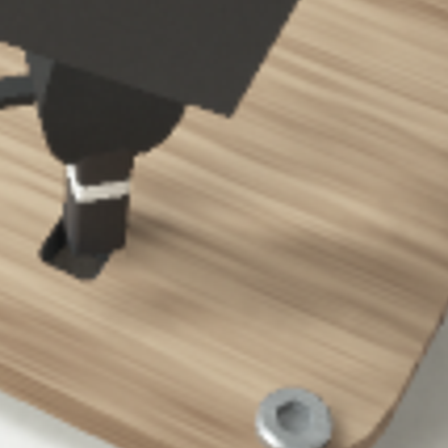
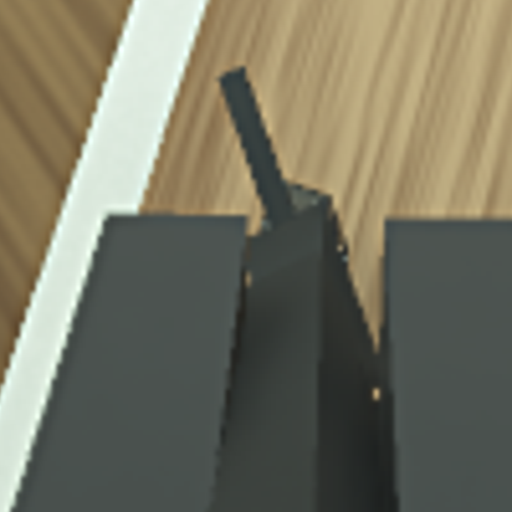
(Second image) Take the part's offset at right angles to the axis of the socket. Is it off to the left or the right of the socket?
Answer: right
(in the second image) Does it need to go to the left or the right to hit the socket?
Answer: left
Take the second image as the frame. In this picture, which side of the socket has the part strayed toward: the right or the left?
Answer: It has strayed toward the right.
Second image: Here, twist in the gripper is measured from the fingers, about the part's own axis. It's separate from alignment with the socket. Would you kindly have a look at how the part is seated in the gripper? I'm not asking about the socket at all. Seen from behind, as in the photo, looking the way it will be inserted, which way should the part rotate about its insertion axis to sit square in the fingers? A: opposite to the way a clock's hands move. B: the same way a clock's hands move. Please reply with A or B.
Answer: B
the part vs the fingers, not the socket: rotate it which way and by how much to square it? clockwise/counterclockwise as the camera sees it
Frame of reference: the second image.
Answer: clockwise, 24°
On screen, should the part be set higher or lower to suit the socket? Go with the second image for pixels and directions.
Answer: higher
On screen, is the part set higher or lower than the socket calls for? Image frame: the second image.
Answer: lower
